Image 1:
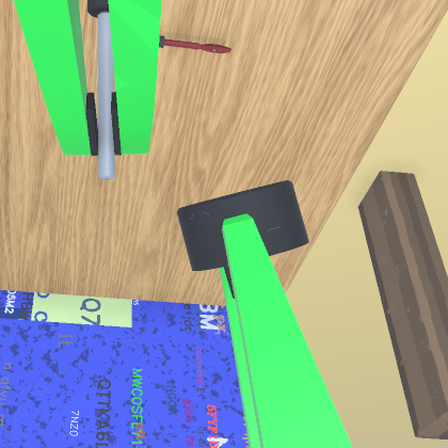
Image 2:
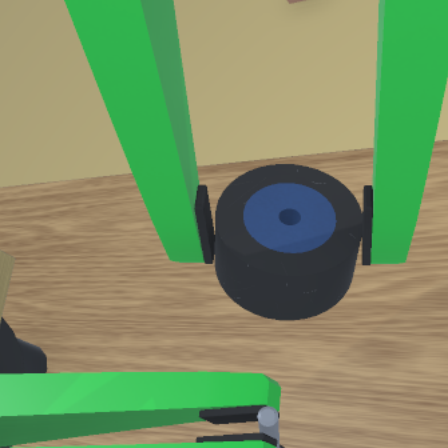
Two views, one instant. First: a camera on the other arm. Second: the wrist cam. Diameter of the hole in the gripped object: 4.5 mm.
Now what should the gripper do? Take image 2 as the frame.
Swing the gripped object's tail end 5 degrees to the left and 13 degrees toward the viewer, pivoting on its leading end. Move the gripped object 5 mm to the left and 32 mm toward the viewer. Then guide it straight on.
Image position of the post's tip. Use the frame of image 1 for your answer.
[106, 178]
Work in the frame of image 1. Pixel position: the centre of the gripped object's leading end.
[232, 194]
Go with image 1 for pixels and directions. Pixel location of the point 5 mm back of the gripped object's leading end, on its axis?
[238, 213]
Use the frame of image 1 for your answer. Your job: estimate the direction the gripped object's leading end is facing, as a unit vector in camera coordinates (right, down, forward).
[-0.25, -0.96, 0.12]
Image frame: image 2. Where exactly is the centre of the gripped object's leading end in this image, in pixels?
[284, 265]
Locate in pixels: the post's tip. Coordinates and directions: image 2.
[267, 415]
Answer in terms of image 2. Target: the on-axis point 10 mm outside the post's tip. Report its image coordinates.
[266, 402]
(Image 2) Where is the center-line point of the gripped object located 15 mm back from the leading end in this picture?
[289, 220]
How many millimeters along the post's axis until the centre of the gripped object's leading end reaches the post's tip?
4 mm
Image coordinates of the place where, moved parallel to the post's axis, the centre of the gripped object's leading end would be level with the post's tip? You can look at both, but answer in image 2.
[284, 273]
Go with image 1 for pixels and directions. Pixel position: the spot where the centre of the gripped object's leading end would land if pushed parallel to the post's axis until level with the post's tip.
[232, 177]
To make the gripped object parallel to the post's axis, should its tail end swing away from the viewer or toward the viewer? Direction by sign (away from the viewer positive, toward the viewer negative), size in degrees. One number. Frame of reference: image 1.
-4
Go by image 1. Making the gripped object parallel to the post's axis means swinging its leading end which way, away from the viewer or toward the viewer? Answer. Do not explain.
away
